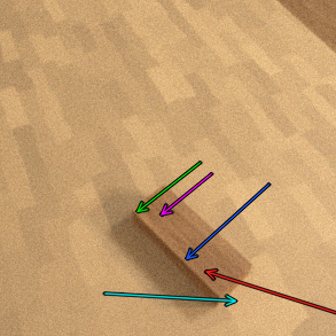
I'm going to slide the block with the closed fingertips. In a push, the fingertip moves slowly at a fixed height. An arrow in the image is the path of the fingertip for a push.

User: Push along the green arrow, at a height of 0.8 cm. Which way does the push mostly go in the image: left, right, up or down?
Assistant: left

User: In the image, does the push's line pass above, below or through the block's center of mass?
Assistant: Above it

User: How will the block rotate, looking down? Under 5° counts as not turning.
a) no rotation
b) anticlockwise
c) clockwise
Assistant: b
